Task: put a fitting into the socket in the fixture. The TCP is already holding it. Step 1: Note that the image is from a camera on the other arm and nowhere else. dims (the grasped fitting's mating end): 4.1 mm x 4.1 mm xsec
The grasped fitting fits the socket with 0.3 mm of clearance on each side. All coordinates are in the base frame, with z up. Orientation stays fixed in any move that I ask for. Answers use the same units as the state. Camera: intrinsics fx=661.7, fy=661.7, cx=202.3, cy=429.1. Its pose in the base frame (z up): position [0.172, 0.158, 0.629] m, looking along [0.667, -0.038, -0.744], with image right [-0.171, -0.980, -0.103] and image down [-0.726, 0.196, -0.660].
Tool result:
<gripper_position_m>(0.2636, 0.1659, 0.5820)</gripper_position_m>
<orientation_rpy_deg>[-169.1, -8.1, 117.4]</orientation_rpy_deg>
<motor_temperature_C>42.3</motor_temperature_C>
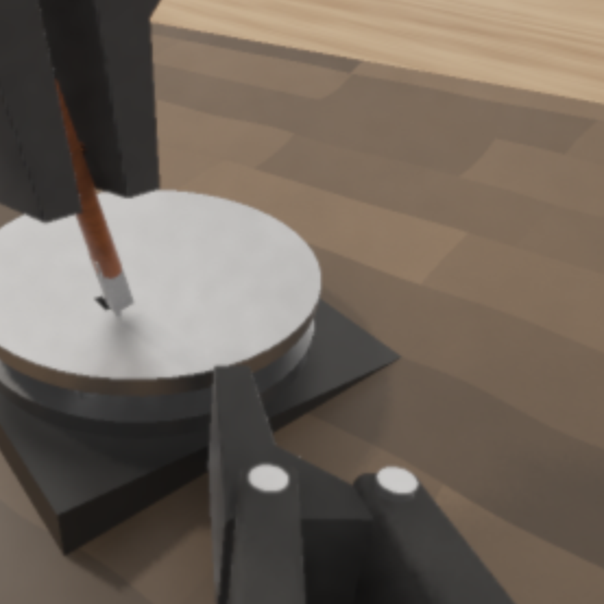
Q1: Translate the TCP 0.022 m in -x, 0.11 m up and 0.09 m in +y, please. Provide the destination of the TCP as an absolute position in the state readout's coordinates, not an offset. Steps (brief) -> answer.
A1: Now at (0.2636, 0.1659, 0.5820)
Move by (-0.0220, 0.0900, 0.1100)
x: 0.2636 - 0.0220 = 0.2416
y: 0.1659 + 0.0900 = 0.2559
z: 0.5820 + 0.1100 = 0.6920
=> (0.2416, 0.2559, 0.6920)
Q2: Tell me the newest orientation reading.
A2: [-169.1, -8.1, 117.4]
